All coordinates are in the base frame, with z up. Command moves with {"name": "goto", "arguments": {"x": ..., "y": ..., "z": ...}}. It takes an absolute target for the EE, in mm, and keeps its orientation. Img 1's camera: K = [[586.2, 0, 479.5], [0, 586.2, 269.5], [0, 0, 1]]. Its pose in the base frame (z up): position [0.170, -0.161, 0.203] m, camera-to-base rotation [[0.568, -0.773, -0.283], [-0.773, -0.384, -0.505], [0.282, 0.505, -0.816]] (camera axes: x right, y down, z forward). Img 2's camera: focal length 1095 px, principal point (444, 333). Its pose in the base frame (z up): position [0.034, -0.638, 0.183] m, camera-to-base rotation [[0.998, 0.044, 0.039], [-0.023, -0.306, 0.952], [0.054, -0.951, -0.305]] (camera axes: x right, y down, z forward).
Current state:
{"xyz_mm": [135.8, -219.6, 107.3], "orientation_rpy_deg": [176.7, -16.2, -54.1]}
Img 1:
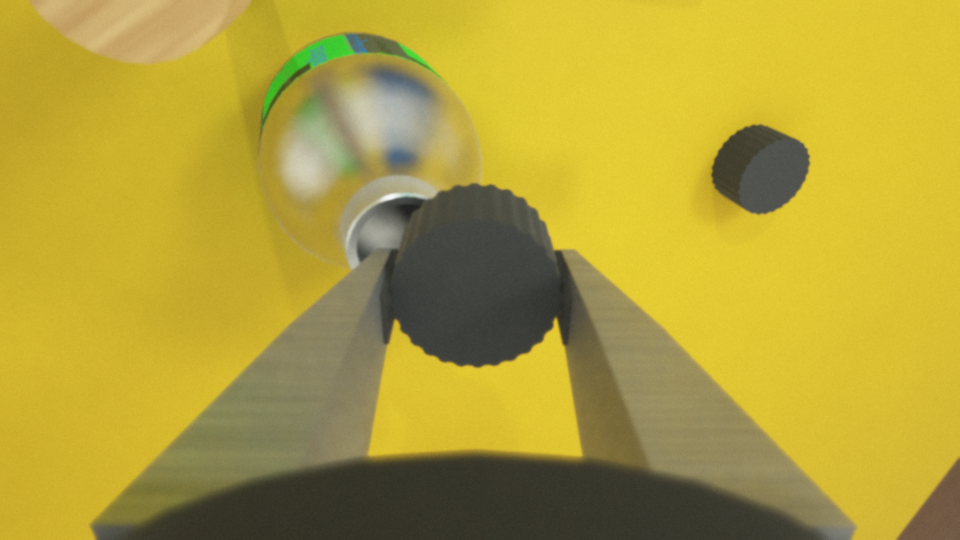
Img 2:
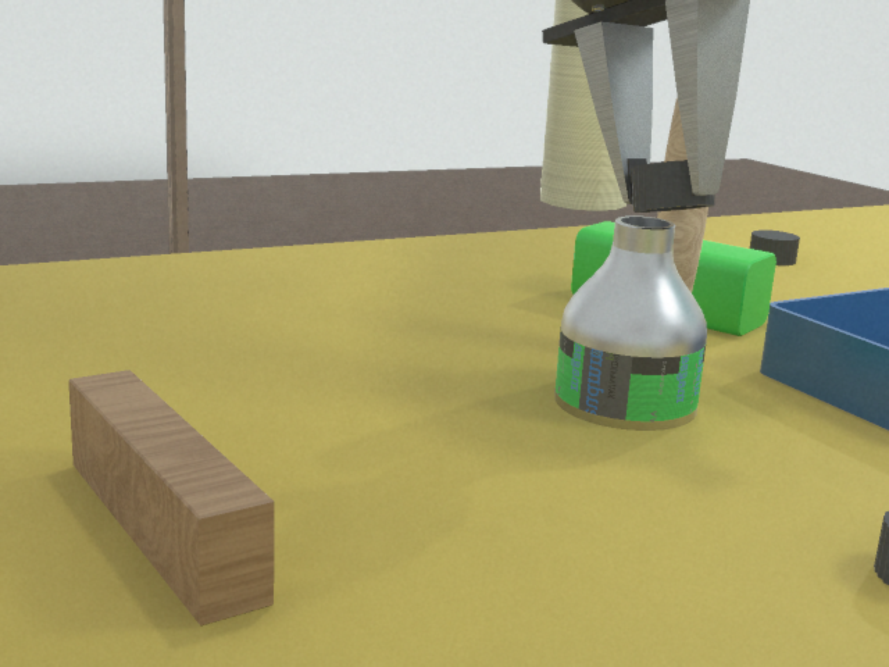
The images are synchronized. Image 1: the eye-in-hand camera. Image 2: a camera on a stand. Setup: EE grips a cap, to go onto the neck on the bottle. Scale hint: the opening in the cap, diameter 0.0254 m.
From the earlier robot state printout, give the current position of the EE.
[135.8, -219.6, 107.3]
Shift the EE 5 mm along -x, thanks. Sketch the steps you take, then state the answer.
Now at [135.8, -219.6, 107.3]
Move by [-5.0, 0.0, 0.0]
x: 135.8 - 5.0 = 130.8
y: -219.6 + 0.0 = -219.6
z: 107.3 + 0.0 = 107.3
Final answer: {"name": "goto", "arguments": {"x": 130.8, "y": -219.6, "z": 107.3}}
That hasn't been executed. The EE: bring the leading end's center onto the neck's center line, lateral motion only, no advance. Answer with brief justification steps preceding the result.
Now at [135.8, -219.6, 107.3]
Move by [-8.2, 10.8, 0.0]
x: 135.8 - 8.2 = 127.6
y: -219.6 + 10.8 = -208.8
z: 107.3 + 0.0 = 107.3
Final answer: {"name": "goto", "arguments": {"x": 127.6, "y": -208.8, "z": 107.3}}
